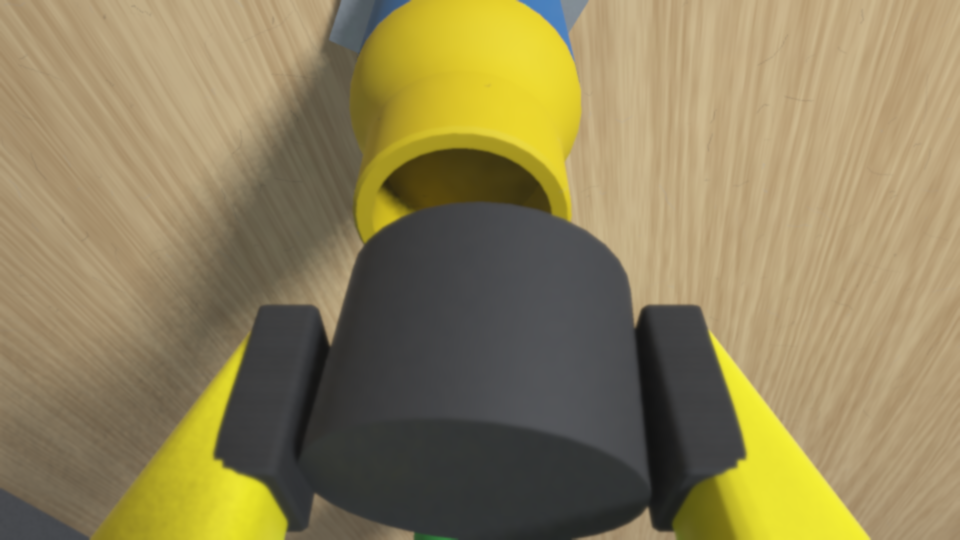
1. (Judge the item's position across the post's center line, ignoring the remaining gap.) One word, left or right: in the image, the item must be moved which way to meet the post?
left

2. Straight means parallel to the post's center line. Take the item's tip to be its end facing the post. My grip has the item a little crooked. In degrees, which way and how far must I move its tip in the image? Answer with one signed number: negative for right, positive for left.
5°

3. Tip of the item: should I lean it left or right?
Left.

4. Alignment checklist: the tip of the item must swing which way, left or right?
left

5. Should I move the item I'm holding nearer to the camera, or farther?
I should move it nearer.

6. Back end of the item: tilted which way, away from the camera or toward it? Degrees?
Away from the camera, 5°

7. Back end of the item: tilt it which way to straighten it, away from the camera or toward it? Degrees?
Toward the camera, 5°
